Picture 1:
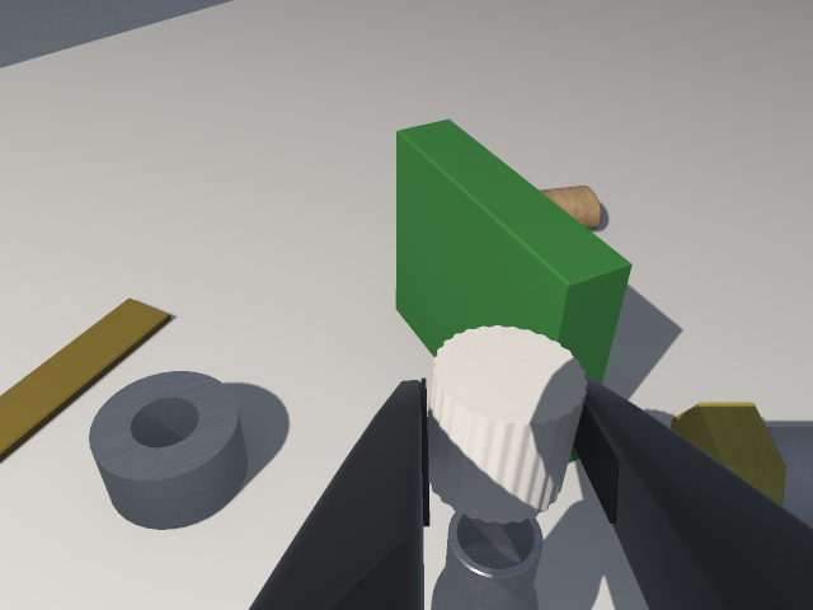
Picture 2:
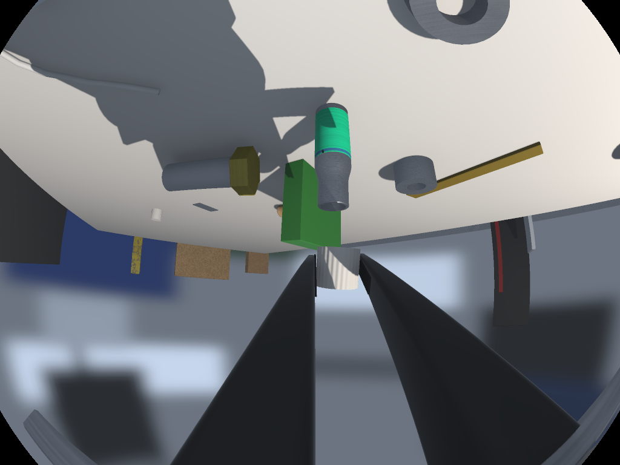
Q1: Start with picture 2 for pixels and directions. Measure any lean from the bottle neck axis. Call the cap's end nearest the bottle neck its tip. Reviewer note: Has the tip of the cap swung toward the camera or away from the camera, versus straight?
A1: The tip has swung 4.7° toward the camera.
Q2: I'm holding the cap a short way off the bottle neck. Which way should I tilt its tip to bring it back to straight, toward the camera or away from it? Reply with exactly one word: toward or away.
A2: away
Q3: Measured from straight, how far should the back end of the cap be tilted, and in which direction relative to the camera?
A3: 4.7°, toward the camera
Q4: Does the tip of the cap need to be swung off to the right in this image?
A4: No.
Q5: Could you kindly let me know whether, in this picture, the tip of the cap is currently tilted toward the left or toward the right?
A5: The tip is tilted toward the right.
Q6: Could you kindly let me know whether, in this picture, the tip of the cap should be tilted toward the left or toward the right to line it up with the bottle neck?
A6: The tip should be tilted toward the left.
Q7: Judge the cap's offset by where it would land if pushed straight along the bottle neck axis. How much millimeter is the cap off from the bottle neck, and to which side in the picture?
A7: 3 mm to the right
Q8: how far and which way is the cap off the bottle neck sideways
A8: 3 mm right
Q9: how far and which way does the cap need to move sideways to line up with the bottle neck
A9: 3 mm left
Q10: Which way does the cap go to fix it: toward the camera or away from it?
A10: Away from the camera, 3 mm.
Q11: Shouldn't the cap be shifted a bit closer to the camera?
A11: No
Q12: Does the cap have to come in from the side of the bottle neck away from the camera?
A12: No
